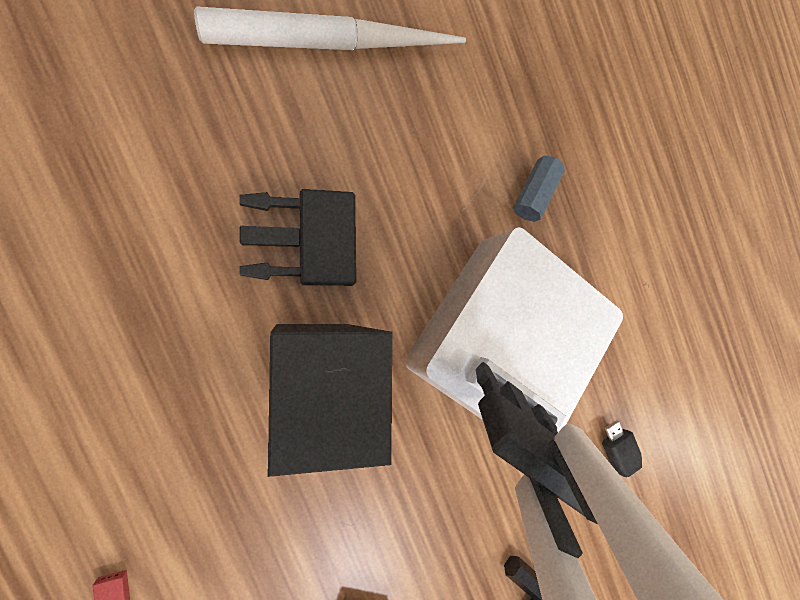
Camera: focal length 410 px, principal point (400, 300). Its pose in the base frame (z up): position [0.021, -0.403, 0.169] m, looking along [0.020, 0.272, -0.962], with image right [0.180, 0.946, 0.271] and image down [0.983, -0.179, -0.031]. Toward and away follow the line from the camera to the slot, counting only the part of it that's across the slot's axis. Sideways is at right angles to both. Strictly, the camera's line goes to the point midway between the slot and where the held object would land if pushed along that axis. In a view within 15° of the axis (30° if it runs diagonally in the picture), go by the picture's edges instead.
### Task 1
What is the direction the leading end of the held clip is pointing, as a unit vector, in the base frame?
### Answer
[-0.30, 0.32, -0.90]

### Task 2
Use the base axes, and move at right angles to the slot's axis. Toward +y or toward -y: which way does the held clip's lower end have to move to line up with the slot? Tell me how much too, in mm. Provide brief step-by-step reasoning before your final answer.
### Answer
Move toward the bottom of the picture ≈ 2.4 mm, along [0.86, -0.51, 0.00]
Move further from the camera ≈ 8.8 mm, along [0.51, 0.86, 0.00]
y: 2.4 × -0.51 + 8.8 × 0.86 = 6.3 mm
Final answer: +y, 6.3 mm

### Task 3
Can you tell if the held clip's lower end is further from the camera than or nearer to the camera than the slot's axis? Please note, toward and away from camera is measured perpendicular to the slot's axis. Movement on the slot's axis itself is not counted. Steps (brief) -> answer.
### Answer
Leading end at (510, 389), slot at (521, 400)
Gap along the axis ≈ 4.6 mm
Pushed straight in, it lands at (503, 387)
Its miss has a component of 21.1 px nearer to the camera
Scale that way ≈ 2.41 px/mm
Offset = 21.1 / 2.41 = 8.8 mm
Final answer: Nearer

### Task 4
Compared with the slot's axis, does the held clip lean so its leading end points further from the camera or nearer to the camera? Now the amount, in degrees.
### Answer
Further, 7 degrees

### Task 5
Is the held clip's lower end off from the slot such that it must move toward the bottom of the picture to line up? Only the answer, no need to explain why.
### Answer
Yes

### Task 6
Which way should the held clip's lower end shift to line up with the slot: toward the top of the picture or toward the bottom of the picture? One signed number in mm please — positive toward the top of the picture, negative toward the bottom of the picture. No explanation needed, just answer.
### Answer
-2.4

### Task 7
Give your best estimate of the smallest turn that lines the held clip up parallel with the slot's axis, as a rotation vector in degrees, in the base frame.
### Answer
[-19, -18, 0]

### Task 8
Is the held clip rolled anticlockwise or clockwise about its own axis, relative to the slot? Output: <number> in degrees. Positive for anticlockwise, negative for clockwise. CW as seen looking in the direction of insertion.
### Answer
-1

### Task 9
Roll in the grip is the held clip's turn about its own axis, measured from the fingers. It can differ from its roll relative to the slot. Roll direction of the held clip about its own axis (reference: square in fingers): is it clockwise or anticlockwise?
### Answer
Clockwise

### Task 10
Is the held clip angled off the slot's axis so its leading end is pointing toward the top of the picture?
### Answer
Yes
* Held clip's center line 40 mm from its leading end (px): (549, 470)
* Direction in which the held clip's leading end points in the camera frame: [0.00, -0.33, 0.95]
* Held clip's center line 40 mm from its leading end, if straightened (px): (591, 416)
